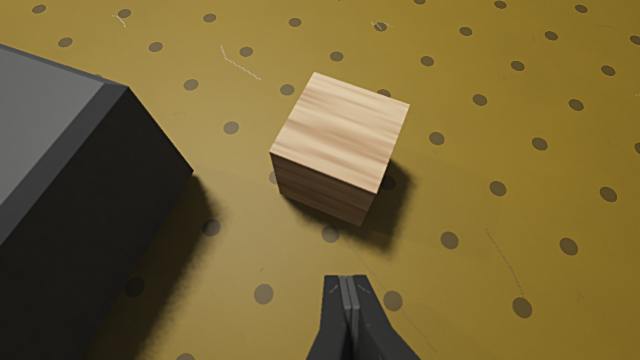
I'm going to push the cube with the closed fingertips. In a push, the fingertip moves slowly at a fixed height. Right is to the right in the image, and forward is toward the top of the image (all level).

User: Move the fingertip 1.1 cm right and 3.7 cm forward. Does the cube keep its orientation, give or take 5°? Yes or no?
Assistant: No

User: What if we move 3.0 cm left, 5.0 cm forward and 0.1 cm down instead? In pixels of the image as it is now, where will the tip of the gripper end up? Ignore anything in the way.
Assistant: (260, 160)

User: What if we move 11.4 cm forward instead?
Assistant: (336, 38)
